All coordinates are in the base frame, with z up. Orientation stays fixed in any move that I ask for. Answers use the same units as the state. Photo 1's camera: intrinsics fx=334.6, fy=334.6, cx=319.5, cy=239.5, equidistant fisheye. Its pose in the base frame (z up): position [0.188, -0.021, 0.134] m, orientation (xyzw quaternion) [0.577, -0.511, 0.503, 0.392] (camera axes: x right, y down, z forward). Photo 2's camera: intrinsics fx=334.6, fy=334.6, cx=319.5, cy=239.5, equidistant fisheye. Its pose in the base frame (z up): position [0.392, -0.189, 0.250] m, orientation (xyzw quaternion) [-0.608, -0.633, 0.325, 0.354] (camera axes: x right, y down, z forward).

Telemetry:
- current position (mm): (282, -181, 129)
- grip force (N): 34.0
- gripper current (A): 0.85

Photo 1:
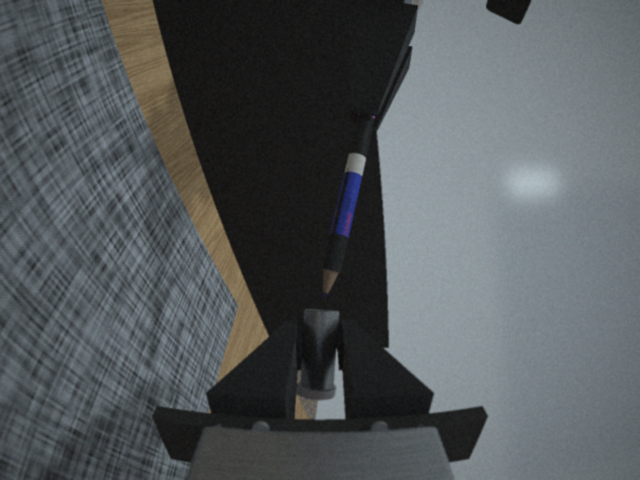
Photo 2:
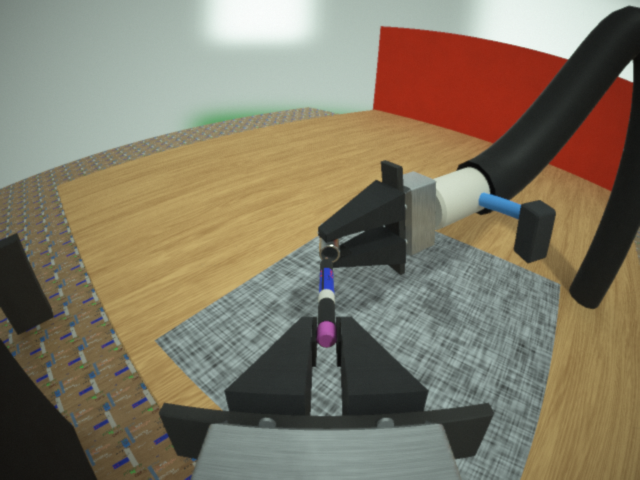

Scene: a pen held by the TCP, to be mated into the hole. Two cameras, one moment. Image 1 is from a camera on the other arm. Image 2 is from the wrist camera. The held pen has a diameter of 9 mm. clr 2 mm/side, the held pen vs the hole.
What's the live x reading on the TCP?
282
